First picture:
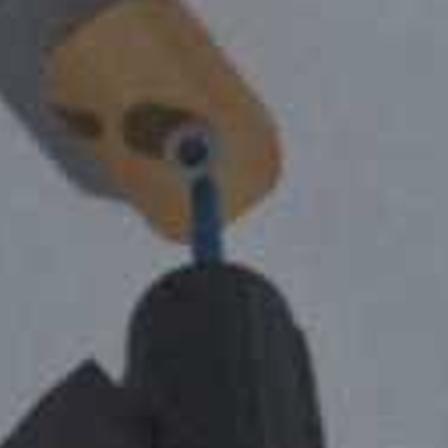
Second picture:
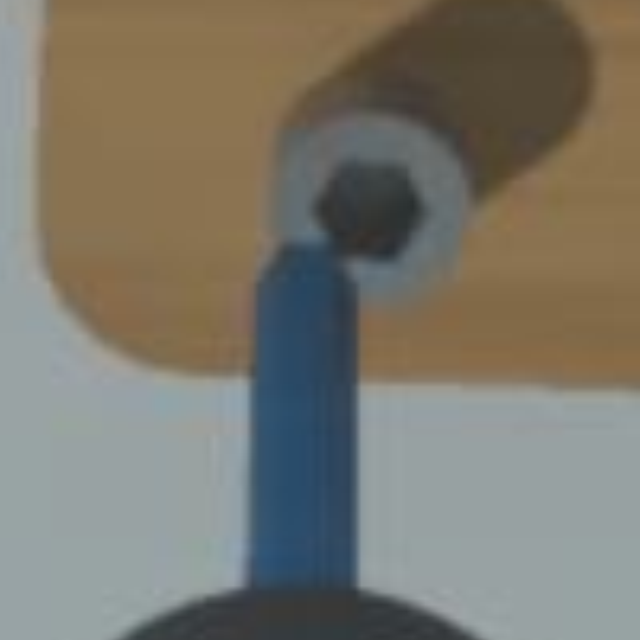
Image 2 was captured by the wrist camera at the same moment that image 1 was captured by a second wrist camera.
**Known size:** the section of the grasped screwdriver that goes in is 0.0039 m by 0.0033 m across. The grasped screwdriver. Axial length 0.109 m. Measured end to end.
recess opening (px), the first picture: (192, 152)
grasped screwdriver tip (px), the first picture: (203, 187)
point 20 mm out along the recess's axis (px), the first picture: (192, 203)
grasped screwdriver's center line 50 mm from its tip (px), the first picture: (212, 344)
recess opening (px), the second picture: (369, 211)
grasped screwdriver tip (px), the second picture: (305, 284)
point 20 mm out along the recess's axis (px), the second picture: (374, 398)
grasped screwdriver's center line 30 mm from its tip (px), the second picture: (301, 607)
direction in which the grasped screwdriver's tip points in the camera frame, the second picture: [-0.02, -0.23, 0.97]
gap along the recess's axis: 8.4 mm
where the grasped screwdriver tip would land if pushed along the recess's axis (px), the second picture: (305, 209)
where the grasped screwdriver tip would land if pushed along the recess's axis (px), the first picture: (203, 166)

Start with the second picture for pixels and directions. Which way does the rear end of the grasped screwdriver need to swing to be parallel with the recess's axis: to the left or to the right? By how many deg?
0°

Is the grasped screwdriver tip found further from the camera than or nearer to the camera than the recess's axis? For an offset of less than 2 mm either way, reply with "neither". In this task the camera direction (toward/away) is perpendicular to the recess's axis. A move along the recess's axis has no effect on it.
neither

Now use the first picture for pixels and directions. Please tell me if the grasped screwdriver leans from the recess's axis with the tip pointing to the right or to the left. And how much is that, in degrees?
left, 1°
